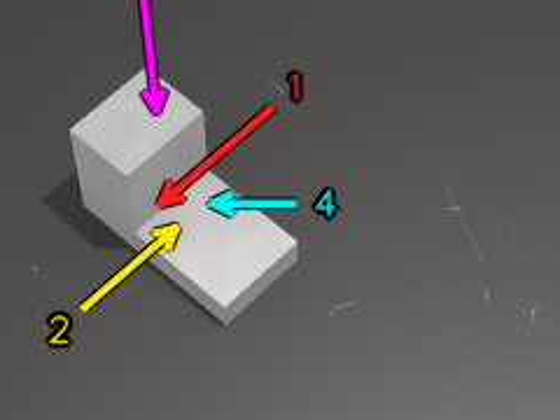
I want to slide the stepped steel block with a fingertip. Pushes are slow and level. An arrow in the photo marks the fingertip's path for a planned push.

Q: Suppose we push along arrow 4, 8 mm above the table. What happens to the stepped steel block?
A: It slides, and turns clockwise by about 20° (seen from above).
